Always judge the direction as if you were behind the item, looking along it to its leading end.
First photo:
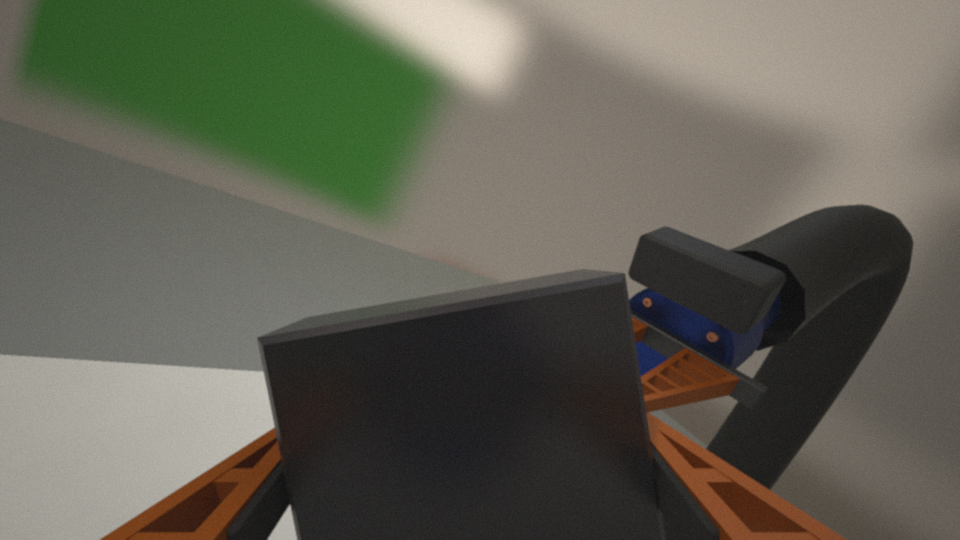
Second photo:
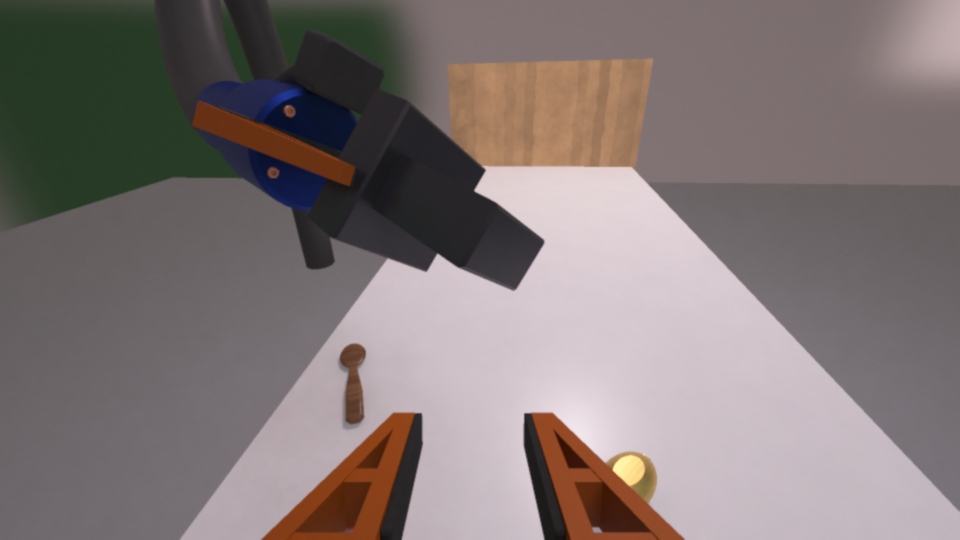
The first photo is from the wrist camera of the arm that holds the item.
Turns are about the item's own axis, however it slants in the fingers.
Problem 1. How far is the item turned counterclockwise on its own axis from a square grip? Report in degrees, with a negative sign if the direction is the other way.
10

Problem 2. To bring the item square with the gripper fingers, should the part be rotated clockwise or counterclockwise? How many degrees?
clockwise, 10 deg

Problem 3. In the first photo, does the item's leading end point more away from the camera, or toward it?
away
